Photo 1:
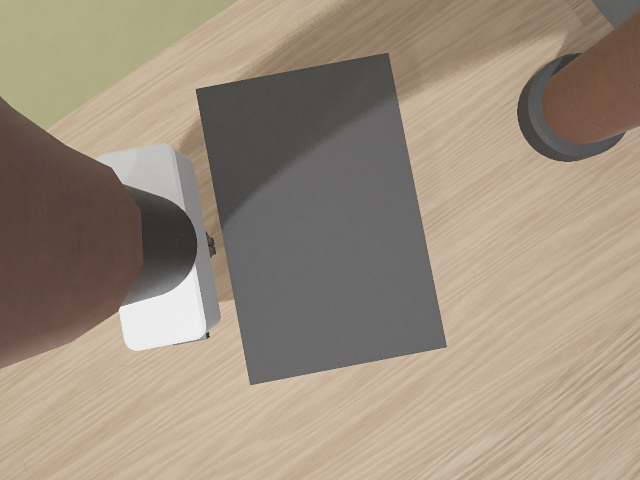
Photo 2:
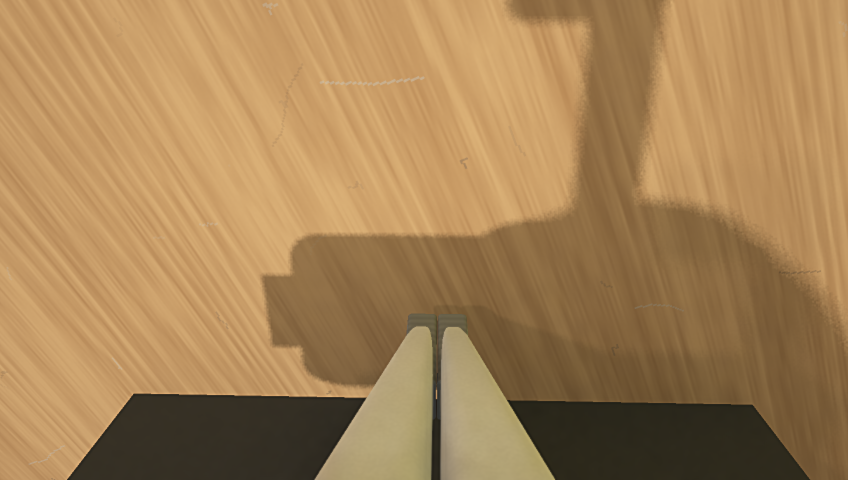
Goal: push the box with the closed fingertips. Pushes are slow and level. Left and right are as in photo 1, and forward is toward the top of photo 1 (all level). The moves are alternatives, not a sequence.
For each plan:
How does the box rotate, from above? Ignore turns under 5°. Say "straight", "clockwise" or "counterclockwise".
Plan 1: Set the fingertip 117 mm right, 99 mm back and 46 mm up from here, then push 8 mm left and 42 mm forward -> straight
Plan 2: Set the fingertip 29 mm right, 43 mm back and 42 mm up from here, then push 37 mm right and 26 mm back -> counterclockwise
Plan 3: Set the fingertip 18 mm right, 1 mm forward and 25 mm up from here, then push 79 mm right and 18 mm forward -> straight
